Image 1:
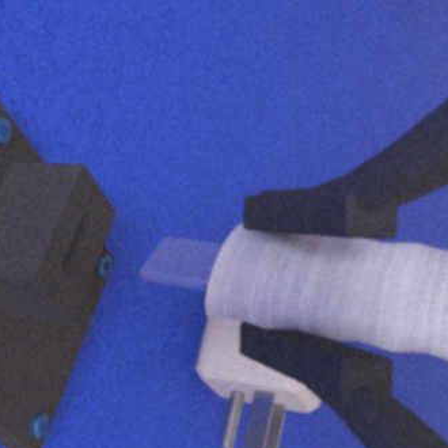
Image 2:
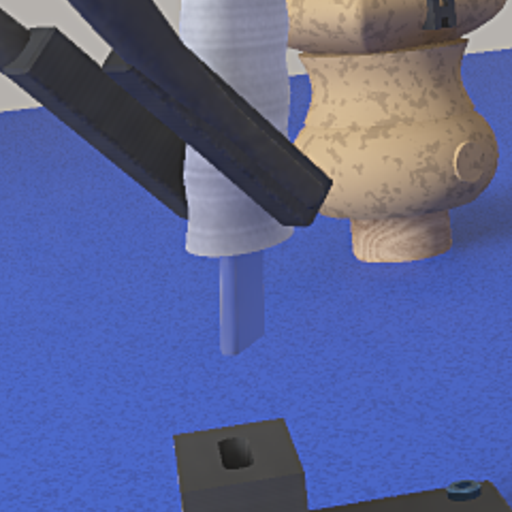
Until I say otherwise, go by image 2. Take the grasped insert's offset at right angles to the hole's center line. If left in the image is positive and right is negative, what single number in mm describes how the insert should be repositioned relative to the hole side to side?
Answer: +2.6 mm
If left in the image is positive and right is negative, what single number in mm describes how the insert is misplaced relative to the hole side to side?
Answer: -2.6 mm
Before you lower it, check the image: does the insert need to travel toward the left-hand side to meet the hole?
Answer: Yes
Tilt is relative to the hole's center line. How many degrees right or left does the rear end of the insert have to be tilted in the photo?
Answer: 5° left.
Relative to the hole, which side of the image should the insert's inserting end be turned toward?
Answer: Right
